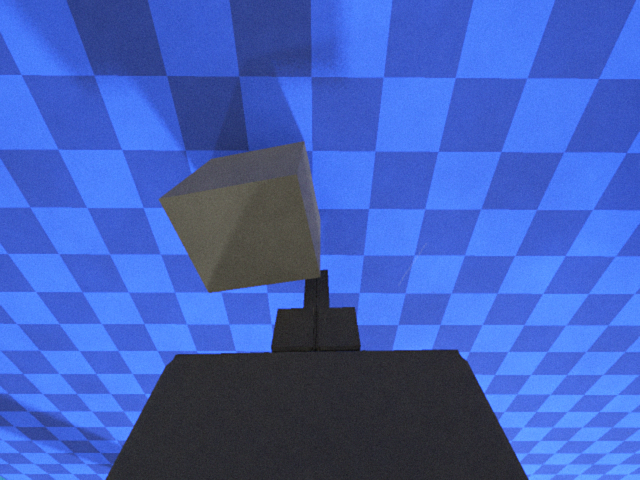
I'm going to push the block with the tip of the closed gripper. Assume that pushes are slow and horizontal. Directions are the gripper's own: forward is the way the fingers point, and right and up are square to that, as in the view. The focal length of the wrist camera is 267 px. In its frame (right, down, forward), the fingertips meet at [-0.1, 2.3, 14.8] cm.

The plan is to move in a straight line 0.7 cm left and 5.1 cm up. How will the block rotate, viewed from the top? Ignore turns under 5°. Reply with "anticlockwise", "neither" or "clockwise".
anticlockwise

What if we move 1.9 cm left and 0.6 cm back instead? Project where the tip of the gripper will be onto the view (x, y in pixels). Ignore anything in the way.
[281, 289]

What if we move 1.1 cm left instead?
[298, 281]
